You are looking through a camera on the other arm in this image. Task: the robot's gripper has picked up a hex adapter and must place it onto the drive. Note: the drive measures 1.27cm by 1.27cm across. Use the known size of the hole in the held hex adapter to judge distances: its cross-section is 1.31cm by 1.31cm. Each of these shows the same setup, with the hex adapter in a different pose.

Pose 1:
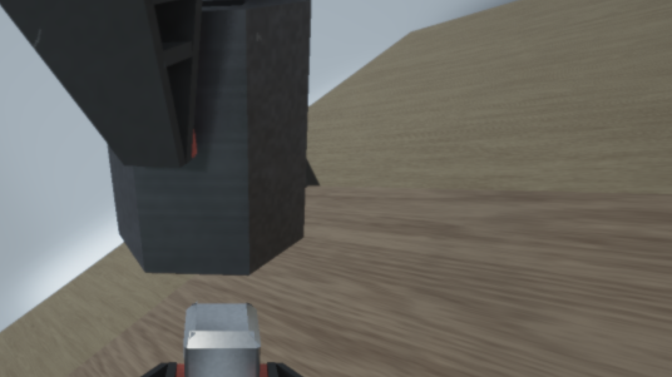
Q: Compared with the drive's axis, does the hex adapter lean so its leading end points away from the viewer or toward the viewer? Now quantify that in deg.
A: 0.1° toward
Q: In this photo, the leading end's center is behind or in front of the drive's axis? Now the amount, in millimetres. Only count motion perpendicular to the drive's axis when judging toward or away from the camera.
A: 2.1 mm behind
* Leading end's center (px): [209, 237]

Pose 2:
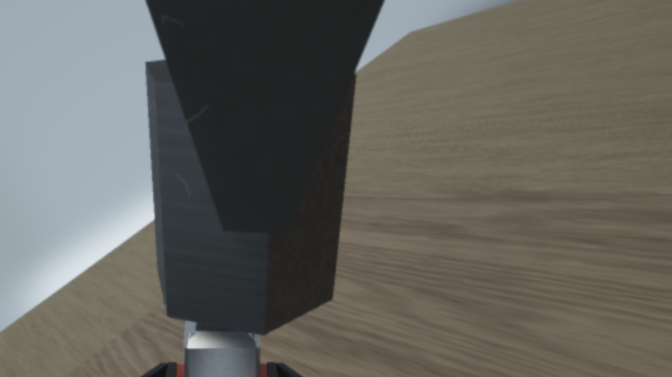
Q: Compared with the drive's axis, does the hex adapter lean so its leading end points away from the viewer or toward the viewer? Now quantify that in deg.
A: 0.4° away
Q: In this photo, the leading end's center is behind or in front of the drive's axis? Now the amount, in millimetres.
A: 0.2 mm behind
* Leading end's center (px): [241, 285]

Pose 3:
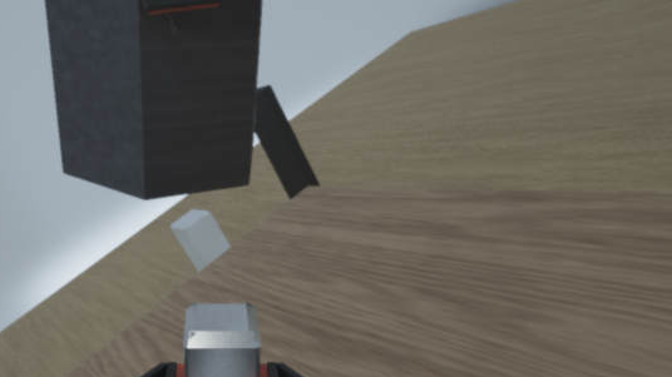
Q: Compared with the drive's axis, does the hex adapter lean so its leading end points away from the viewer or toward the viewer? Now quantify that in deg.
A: 2.2° away
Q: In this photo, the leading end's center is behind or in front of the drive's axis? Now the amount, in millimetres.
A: 1.8 mm behind
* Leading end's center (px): [164, 162]

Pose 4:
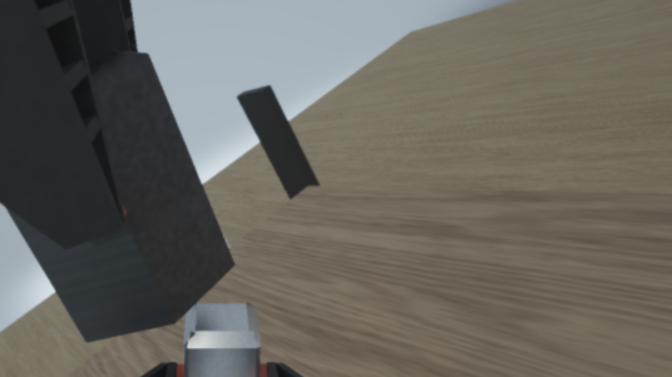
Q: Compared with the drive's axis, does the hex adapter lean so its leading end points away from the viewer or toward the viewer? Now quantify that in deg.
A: 0.1° away
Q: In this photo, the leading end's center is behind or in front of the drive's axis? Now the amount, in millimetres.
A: 2.3 mm behind
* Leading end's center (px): [151, 286]

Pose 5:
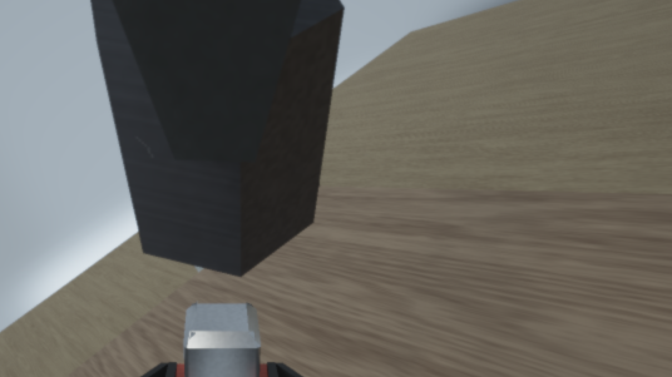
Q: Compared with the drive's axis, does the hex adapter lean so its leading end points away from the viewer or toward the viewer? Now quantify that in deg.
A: 25.3° away
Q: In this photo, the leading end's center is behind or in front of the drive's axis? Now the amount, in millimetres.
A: 2.6 mm behind
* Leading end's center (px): [219, 203]
